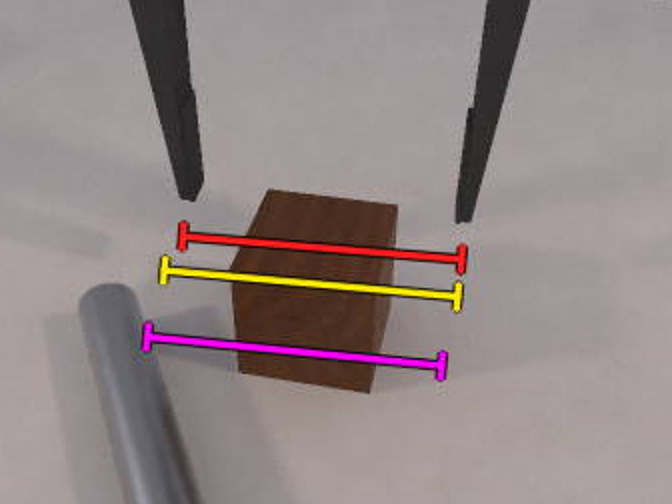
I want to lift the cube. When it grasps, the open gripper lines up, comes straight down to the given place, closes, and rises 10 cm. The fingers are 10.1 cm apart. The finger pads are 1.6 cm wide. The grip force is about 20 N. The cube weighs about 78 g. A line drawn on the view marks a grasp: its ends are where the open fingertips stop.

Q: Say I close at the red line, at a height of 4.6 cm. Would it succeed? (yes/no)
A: yes
